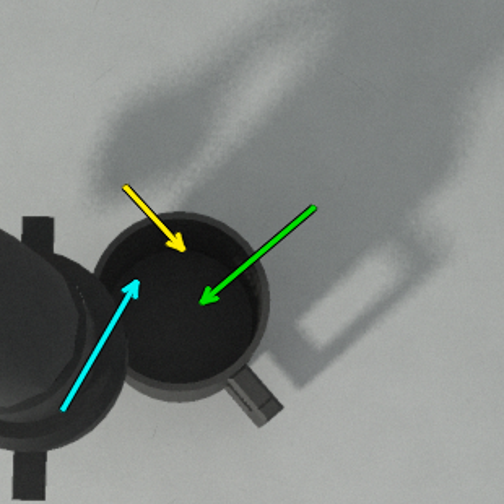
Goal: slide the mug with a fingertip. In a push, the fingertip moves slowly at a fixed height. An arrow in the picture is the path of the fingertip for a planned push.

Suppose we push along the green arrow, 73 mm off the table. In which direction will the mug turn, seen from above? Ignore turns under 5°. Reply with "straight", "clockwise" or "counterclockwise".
straight
